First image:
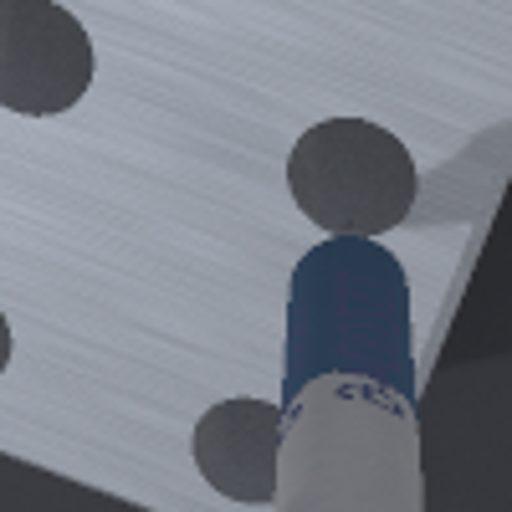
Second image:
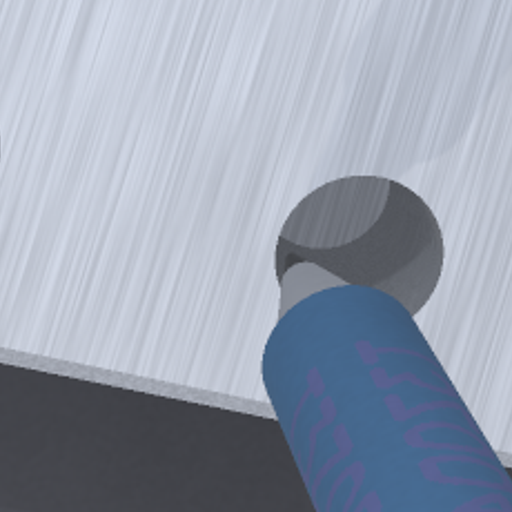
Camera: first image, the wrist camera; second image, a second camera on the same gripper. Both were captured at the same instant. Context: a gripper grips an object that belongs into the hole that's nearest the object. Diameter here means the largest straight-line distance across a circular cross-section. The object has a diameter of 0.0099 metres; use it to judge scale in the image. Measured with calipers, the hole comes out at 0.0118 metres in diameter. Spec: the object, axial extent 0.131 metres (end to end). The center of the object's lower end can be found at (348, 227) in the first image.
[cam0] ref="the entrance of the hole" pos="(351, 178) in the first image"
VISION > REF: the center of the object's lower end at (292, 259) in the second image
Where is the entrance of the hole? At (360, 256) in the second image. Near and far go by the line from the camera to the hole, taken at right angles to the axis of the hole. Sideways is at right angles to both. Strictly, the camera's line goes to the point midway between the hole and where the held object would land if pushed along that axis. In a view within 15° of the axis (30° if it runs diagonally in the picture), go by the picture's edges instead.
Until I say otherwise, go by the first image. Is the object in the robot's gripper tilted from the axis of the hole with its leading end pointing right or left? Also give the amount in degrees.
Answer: 8° left

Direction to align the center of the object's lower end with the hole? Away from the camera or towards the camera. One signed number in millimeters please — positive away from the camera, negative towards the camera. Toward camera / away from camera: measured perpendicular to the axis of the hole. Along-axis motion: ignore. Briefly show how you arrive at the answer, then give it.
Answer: Leading end at (348, 227), hole at (351, 178)
Gap along the axis ≈ 0.3 mm
Pushed straight in, it lands at (349, 226)
Its miss has a component of 43.4 px away from the camera
Scale that way ≈ 9.98 px/mm
Offset = 43.4 / 9.98 = 4.3 mm
Answer: -4.3

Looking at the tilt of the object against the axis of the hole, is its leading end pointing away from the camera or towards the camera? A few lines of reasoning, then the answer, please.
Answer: Leading end at (348, 227)
50 mm back along its center line: (348, 438)
If it were straight, that would be at (201, 504)
The difference has a component of 116.7 px towards the camera
At about 11.7 px/mm, that's 116.7 / 11.7 = 10.0 mm
Its rear end leans asin(10.0 / 50) = 12° that way, so its leading end points away from the camera
Answer: away
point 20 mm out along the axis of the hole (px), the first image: (299, 271)
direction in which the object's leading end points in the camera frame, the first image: [0.00, -0.54, 0.84]
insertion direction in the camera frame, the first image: [0.21, -0.62, 0.75]
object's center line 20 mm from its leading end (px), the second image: (348, 369)
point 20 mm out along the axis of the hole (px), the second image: (385, 303)
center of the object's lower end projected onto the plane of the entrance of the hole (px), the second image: (291, 258)

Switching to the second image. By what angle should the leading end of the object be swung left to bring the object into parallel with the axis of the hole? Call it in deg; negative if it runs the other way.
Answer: -7

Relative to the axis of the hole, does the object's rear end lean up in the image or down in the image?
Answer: down

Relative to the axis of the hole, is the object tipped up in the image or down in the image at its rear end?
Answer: down
